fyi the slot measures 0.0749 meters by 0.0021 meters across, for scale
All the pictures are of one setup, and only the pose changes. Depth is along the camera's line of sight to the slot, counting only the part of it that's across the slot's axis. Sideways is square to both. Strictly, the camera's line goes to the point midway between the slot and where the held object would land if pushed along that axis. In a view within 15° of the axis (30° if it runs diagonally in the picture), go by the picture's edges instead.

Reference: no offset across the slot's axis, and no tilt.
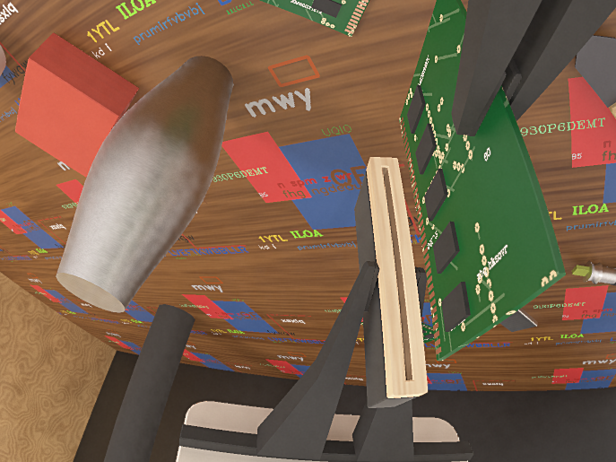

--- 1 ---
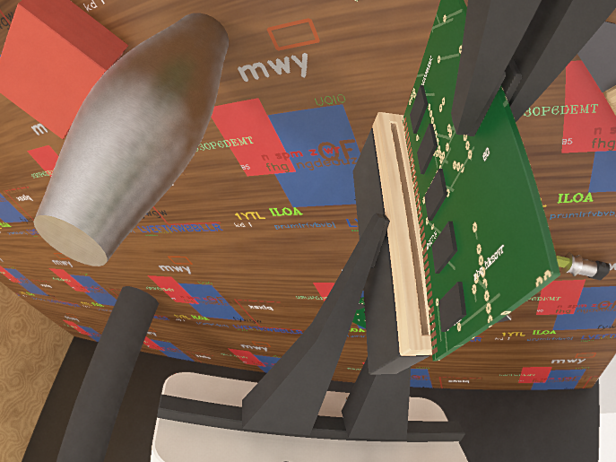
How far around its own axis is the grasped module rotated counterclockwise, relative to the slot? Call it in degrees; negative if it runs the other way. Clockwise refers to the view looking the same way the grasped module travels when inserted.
-2
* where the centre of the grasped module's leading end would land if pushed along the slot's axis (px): (405, 244)
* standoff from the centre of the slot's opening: 12 mm

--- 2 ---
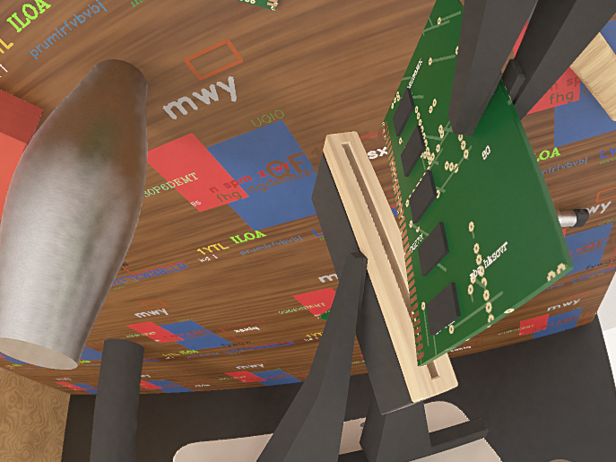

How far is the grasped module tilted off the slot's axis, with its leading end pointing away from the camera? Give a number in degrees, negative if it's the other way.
-3

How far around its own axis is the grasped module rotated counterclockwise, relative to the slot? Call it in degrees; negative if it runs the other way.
-14
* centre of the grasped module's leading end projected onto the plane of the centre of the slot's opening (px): (394, 240)
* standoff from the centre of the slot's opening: 7 mm

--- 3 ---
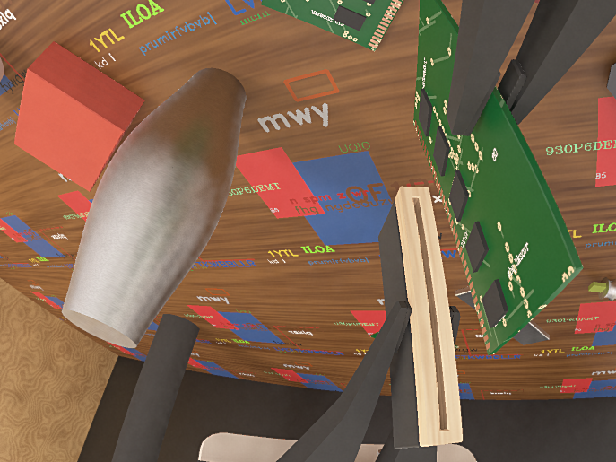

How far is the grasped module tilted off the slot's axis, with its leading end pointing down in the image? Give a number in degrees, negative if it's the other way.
1

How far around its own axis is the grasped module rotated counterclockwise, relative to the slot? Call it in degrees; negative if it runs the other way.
7
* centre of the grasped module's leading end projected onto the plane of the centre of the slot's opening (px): (428, 256)
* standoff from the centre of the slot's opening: 21 mm
